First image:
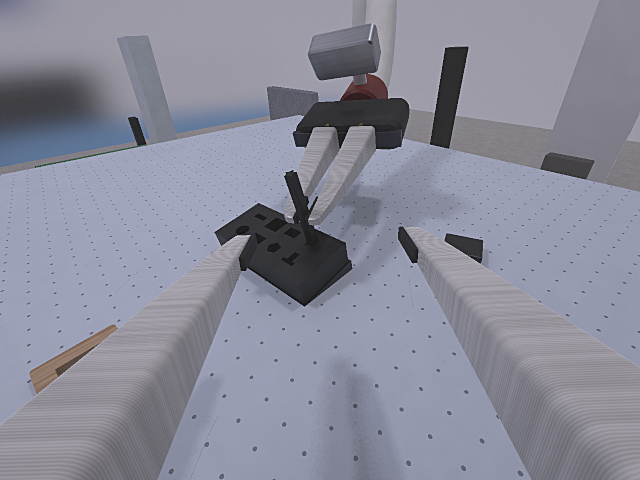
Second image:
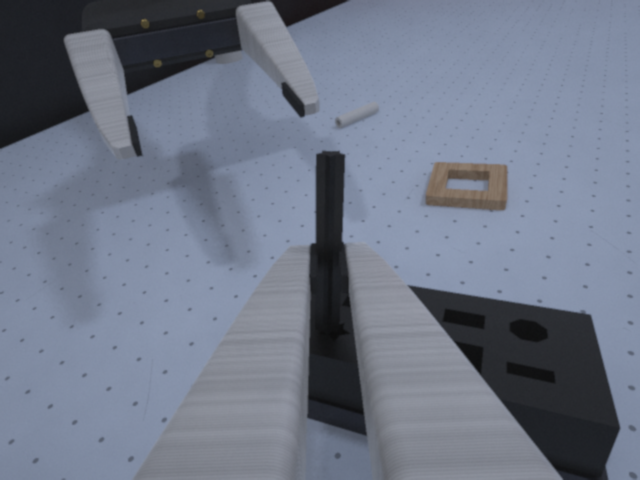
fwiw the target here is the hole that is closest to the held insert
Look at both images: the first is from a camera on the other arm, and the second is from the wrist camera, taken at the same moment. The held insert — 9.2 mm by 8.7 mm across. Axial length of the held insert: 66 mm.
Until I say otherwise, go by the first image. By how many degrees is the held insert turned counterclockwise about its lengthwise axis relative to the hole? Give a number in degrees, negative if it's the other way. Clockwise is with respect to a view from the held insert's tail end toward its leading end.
1

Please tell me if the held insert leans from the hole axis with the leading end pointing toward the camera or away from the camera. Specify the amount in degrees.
away, 1°

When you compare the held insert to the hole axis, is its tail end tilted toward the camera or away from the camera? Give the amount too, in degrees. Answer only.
toward, 1°

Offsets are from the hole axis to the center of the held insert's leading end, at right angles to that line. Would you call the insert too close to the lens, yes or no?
Yes

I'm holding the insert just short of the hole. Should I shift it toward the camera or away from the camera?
I should shift it away from the camera.

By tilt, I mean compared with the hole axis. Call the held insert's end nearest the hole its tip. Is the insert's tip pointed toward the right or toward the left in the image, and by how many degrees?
Toward the right, 4°

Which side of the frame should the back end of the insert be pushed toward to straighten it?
Right

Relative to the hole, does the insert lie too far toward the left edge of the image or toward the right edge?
It lies too far toward the right edge.

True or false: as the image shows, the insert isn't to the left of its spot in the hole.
True
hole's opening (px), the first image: [310, 241]
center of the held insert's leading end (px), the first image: [313, 242]
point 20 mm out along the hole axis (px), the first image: [306, 223]
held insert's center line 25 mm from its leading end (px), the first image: [305, 219]
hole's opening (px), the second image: [334, 330]
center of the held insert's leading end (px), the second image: [327, 327]
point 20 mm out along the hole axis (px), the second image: [332, 285]
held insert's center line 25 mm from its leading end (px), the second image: [328, 269]
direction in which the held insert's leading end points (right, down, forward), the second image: [0.00, 0.91, 0.42]
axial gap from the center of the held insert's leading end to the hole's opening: 0.5 mm
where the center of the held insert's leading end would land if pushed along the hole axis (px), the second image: [327, 328]
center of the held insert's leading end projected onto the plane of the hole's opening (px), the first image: [313, 243]
